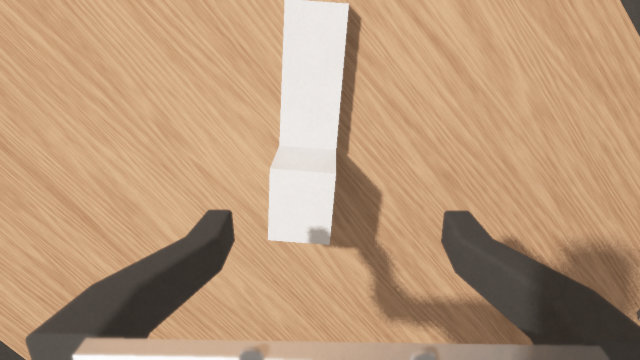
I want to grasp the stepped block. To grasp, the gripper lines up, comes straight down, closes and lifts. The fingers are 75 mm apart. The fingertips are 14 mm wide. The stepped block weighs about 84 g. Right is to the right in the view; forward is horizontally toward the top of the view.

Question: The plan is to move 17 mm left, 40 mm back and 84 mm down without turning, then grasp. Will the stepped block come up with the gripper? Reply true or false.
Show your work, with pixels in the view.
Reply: Open fingertips: (241, 219) and (372, 219)
Their height above the table: 23 mm
Way in: clear.
The fingers overlap it by 27 mm from their tips.
Width at the pads: 31 mm
Once gripped, the pads press on it head-on.
Weight: about 84 g
Center of mass: (306, 152), 37 mm horizontally from the middle of where it's gripped
The pads can hold that.
Answer: true

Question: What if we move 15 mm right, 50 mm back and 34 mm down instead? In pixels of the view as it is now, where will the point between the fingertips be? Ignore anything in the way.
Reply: (366, 287)

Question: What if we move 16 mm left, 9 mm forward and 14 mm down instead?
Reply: (296, 188)

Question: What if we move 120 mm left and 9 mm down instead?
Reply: (27, 210)

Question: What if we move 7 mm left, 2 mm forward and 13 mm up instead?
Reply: (316, 240)

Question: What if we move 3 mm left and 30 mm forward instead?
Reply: (328, 147)

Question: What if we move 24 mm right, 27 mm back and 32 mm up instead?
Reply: (413, 351)

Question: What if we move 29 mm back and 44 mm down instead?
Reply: (336, 238)

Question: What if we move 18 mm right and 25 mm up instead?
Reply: (394, 266)
